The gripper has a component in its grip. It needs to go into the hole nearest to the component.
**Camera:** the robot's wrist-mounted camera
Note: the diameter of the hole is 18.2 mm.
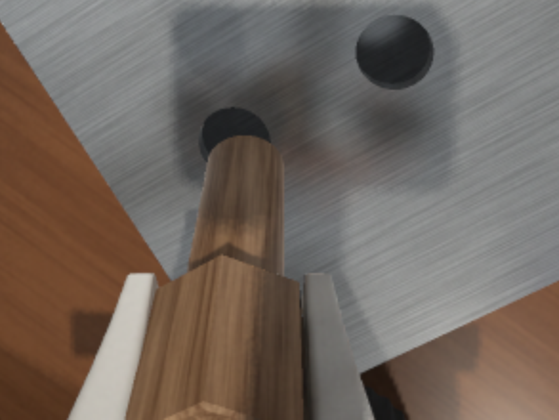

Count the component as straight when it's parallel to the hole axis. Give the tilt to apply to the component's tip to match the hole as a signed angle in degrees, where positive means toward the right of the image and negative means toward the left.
+7.7°
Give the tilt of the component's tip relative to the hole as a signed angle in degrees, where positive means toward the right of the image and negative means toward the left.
-7.7°
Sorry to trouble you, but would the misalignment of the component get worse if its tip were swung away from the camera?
No
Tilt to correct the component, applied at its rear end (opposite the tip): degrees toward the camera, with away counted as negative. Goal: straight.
12.0°
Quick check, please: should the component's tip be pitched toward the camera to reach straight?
No
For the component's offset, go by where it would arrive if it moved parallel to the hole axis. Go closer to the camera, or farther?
Farther.
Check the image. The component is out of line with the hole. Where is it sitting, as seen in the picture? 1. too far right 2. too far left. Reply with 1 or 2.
1
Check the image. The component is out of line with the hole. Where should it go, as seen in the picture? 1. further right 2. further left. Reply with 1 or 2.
2
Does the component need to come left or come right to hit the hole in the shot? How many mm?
Left, 4.1 mm
